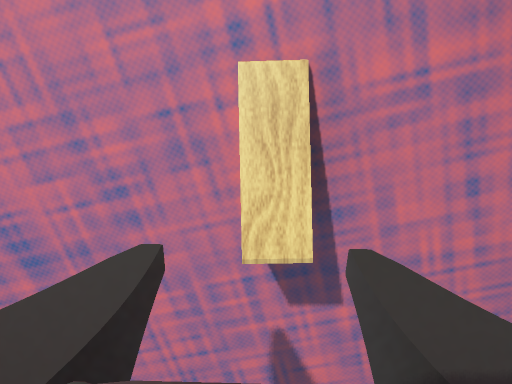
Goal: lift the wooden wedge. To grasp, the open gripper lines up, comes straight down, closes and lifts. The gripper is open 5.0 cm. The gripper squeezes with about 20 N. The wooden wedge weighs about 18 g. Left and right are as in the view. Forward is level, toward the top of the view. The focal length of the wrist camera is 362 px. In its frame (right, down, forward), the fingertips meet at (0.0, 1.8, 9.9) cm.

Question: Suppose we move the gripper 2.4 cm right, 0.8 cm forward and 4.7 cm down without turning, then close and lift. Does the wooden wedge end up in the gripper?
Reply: No

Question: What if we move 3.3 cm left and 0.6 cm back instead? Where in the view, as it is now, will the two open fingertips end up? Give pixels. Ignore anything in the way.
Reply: (49, 273) and (227, 278)

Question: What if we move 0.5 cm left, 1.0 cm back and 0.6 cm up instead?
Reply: (143, 301) and (330, 305)

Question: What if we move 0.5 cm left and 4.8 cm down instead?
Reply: (181, 188) and (307, 191)
